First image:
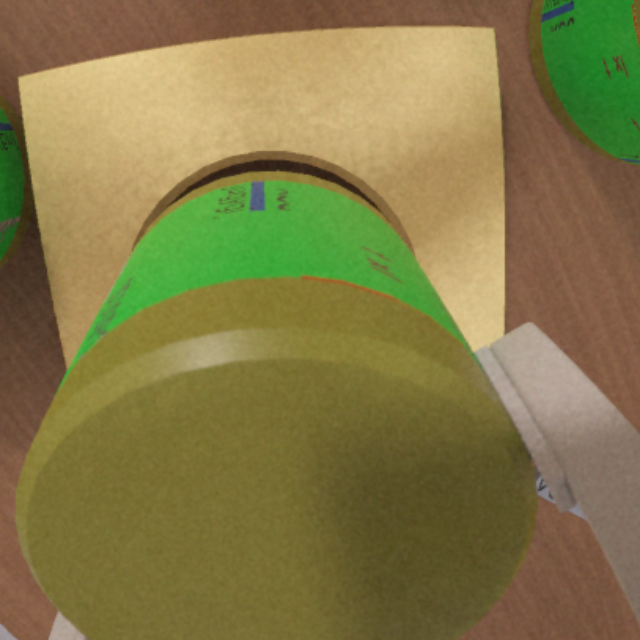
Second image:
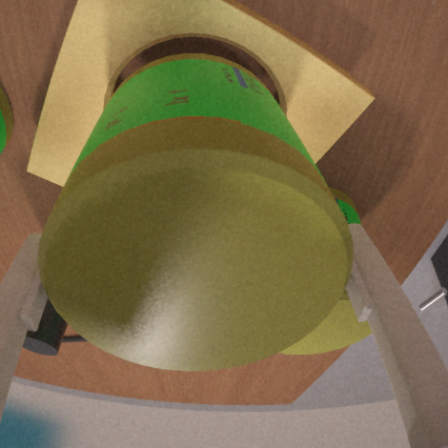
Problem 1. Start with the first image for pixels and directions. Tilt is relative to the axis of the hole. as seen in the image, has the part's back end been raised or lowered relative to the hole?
it's been lowered.

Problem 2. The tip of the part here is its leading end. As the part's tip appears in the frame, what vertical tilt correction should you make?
Tip tilted down

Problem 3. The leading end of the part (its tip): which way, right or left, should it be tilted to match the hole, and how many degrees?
Right, 2°

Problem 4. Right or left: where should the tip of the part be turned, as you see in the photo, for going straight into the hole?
right

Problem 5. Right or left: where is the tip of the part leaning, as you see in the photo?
left
